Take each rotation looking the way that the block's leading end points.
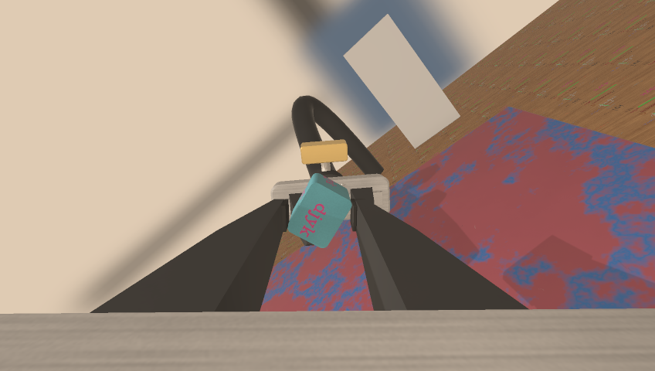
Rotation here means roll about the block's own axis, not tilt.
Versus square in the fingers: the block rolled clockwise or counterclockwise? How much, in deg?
30 degrees clockwise
